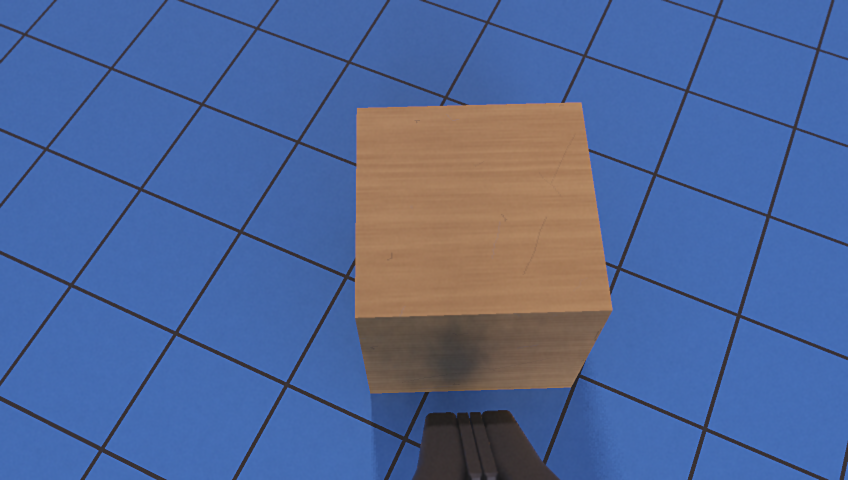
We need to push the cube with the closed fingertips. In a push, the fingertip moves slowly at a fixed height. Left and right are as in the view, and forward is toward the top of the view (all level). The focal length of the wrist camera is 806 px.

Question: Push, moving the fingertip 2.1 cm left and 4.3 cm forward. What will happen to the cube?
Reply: It slides, and turns clockwise by about 40° (seen from above).

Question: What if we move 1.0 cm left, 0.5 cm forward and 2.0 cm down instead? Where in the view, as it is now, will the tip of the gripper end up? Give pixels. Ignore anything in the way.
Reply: (416, 457)

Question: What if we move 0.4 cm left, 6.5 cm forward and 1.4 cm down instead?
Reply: (444, 205)
